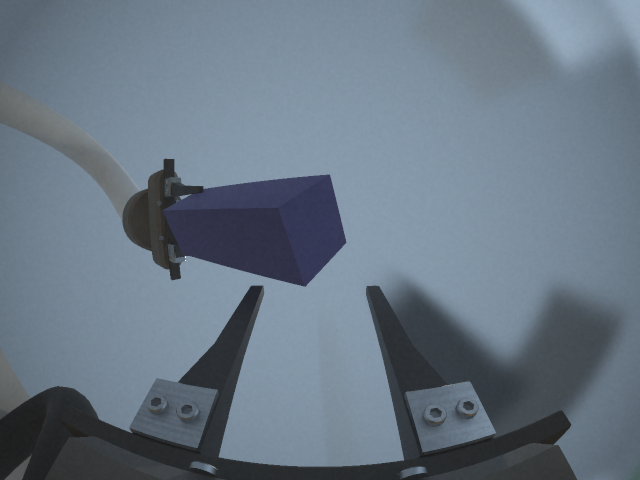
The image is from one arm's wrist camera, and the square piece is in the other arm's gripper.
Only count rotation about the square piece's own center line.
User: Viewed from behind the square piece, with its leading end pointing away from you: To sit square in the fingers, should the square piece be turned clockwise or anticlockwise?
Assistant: anticlockwise

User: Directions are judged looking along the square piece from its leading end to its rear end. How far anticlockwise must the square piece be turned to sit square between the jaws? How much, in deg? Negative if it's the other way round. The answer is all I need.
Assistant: -23

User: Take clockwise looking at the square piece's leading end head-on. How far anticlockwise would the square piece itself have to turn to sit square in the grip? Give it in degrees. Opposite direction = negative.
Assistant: -23

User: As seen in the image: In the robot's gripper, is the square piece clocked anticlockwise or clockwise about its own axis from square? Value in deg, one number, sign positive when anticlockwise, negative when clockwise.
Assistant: 23
